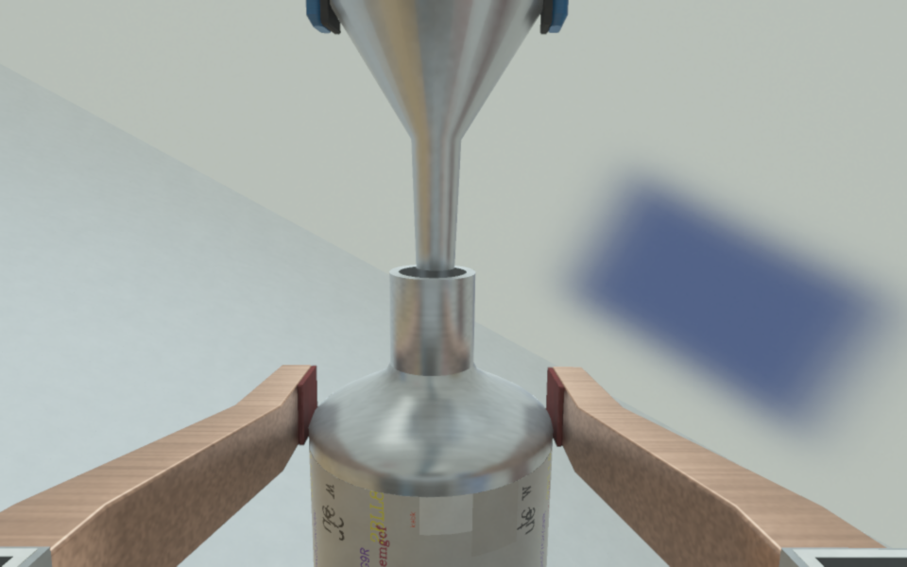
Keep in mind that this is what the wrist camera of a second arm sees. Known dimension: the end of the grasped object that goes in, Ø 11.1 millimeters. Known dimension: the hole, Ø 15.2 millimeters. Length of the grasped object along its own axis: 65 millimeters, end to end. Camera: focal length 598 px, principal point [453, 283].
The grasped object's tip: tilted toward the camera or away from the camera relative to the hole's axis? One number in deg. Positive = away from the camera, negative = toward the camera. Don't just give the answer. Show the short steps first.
Tip at [435, 267]
50 mm back along its center line: [436, 35]
If it were straight, that would be at [436, 35]
The difference has a component of 0.0 px toward the camera
At about 0.96 px/mm, that's 0.0 / 0.96 = 0.0 mm
Its back end leans asin(0.0 / 50) = 0° that way
So: 0

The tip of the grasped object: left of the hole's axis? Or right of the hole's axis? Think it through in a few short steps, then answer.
Tip at [435, 267], hole at [432, 271]
Gap along the axis ≈ 0.2 mm
Pushed straight in, it lands at [435, 267]
Its miss has a component of 2.8 px right
Scale that way ≈ 4.43 px/mm
Offset = 2.8 / 4.43 = 0.6 mm
So: right

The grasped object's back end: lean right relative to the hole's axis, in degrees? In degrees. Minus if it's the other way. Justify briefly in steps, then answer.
Tip at [435, 267]
50 mm back along its center line: [436, 35]
If it were straight, that would be at [436, 35]
The difference has a component of 0.0 px right
At about 4.71 px/mm, that's 0.0 / 4.71 = 0.0 mm
Its back end leans asin(0.0 / 50) = 0° that way
So: 0

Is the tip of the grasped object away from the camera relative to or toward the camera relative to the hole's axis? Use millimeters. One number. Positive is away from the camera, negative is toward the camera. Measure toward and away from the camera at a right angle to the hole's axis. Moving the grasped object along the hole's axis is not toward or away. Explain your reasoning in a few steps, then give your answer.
Tip at [435, 267], hole at [432, 271]
Gap along the axis ≈ 0.2 mm
Pushed straight in, it lands at [435, 267]
Its miss has a component of 3.6 px away from the camera
Scale that way ≈ 0.79 px/mm
Offset = 3.6 / 0.79 = 4.6 mm
So: 4.6

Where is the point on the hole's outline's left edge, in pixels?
[398, 271]

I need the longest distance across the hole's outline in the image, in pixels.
68 px

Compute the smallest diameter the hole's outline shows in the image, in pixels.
12 px

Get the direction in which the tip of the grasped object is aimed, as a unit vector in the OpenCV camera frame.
[-0.01, 0.98, 0.20]

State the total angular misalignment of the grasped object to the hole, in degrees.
0 deg
